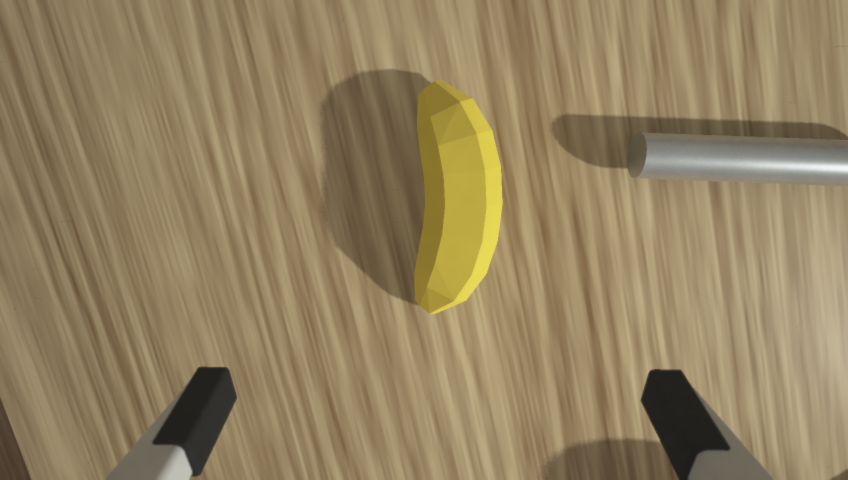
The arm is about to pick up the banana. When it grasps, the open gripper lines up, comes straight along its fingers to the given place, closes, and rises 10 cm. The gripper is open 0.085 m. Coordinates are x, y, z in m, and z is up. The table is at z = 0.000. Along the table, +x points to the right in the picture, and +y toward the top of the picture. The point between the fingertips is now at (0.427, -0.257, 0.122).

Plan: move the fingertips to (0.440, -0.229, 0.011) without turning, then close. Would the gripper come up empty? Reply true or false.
false

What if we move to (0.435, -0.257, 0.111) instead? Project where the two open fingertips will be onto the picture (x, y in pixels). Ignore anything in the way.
(289, 361) and (659, 363)

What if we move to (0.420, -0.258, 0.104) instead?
(236, 353) and (581, 355)
